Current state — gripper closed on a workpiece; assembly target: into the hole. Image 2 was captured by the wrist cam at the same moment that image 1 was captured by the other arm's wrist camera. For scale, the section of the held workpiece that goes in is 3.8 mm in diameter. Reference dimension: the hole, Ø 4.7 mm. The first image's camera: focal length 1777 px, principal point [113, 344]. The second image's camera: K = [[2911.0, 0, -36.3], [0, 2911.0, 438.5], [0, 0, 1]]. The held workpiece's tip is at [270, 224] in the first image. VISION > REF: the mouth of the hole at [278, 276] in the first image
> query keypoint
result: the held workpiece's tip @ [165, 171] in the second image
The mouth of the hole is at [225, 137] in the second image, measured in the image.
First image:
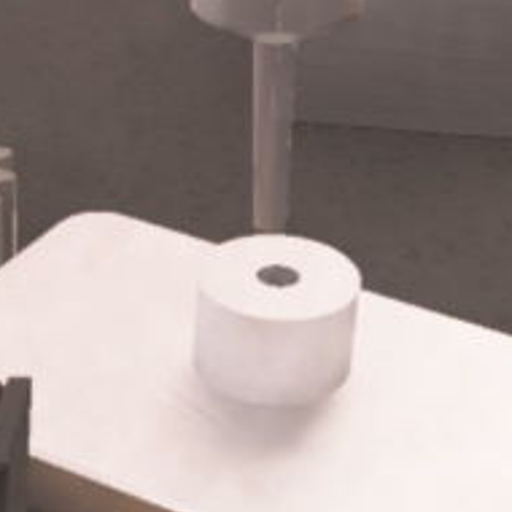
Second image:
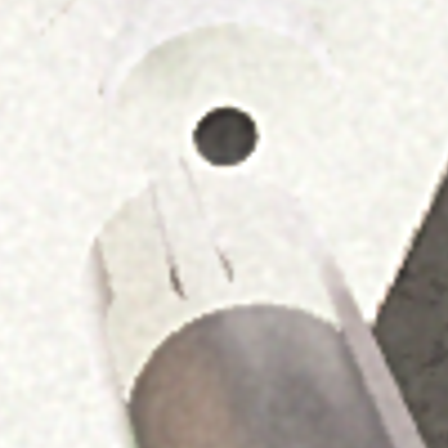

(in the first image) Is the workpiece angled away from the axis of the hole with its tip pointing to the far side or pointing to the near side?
near side
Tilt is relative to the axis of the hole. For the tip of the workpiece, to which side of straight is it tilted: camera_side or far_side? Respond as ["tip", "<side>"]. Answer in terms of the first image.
["tip", "camera_side"]
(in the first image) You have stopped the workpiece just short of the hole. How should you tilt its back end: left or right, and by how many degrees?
Right, 2.5°
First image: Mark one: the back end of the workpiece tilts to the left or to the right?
left
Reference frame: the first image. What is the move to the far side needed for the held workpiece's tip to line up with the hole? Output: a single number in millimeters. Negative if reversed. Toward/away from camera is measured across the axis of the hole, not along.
4.6
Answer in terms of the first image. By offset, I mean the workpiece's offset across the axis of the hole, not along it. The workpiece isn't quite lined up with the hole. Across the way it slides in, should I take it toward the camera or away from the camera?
away
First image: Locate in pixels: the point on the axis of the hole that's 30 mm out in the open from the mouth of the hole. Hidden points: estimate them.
[300, 2]
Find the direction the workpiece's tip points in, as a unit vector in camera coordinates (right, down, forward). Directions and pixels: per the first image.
[0.02, 0.88, 0.48]
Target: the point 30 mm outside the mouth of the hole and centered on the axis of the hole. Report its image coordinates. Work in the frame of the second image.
[257, 318]
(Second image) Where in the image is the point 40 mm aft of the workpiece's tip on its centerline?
[249, 412]
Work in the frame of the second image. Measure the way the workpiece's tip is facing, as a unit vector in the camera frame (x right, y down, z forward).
[-0.05, -0.42, 0.91]
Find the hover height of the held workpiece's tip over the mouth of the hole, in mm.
8.5 mm
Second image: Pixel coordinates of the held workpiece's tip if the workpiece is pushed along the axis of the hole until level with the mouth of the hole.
[160, 125]
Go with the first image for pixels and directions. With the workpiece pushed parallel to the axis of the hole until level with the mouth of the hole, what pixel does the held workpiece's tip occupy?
[264, 298]
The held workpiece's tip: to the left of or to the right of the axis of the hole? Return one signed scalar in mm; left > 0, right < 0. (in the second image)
4.4
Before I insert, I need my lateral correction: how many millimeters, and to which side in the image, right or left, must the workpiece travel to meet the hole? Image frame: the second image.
4.4 mm, right
